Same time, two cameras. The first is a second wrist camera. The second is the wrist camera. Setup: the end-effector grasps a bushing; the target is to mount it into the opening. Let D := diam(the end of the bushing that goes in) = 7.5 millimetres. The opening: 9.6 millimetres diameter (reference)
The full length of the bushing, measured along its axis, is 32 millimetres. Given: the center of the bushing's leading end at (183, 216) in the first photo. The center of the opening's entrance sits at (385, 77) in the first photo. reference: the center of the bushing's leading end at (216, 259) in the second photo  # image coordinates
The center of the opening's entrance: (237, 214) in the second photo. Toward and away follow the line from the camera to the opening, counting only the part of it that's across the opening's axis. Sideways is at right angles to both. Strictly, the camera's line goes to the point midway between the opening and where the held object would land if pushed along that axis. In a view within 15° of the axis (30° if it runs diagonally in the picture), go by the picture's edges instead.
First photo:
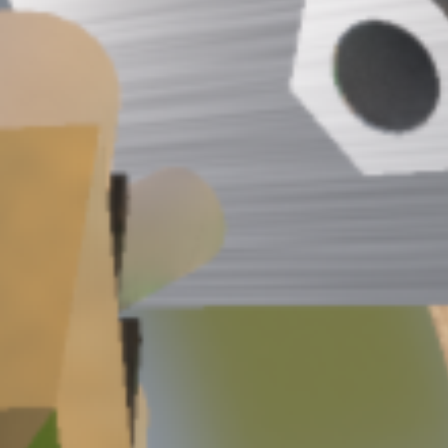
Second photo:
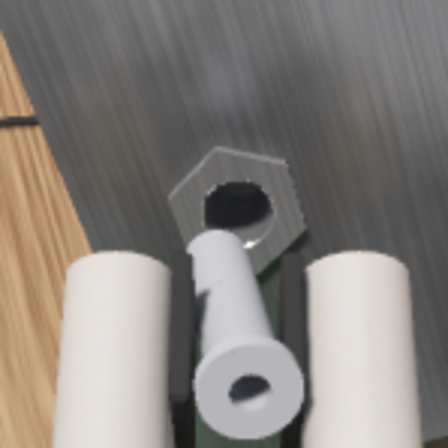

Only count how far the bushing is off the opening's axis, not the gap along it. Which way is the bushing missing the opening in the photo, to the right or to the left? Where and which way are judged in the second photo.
It's missing it to the left.

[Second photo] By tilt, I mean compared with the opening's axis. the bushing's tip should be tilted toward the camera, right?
yes

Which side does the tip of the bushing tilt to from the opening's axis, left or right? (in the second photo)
Left

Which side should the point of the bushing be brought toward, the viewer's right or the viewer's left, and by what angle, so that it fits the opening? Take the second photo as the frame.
The viewer's right, 6.5°

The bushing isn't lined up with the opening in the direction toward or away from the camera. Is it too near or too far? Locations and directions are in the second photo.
Too near

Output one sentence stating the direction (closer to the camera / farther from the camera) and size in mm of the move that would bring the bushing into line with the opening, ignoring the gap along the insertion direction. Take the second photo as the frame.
Move it 3.7 mm farther from the camera.
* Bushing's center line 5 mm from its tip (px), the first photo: (139, 238)
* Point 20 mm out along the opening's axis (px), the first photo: (247, 180)
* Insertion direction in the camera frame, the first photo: [0.57, -0.37, 0.74]
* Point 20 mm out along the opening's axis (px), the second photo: (237, 277)
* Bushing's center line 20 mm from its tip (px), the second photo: (235, 335)
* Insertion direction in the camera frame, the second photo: [0.00, -0.46, 0.89]
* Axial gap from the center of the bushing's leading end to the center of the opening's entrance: 22.9 mm
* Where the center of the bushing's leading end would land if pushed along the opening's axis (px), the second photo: (219, 188)
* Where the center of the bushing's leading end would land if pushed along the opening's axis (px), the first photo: (345, 97)
